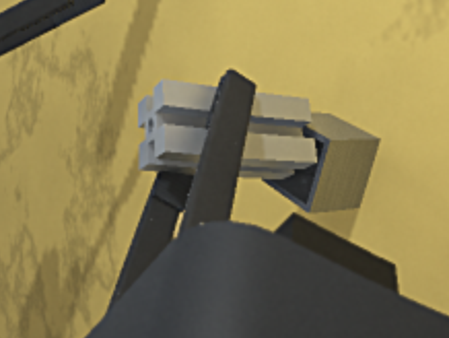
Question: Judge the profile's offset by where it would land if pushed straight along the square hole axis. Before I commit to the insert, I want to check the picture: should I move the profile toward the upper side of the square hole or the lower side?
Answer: Move it toward the lower side in the picture.
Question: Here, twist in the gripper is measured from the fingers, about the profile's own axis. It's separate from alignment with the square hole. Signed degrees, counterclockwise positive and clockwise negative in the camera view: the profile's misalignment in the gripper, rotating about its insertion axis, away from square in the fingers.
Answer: -26°
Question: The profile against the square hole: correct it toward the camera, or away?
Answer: away
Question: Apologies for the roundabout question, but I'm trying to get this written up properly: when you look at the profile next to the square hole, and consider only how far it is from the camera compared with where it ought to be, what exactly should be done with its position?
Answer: Move it farther from the camera
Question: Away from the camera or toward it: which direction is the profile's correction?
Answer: Away from the camera.
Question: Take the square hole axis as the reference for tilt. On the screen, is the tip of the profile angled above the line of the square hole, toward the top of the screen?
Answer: No
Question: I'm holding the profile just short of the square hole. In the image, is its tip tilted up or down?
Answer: Down
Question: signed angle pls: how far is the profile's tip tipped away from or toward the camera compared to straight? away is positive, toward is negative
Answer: -9°
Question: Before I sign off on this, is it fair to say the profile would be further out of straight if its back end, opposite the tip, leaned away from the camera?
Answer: Yes
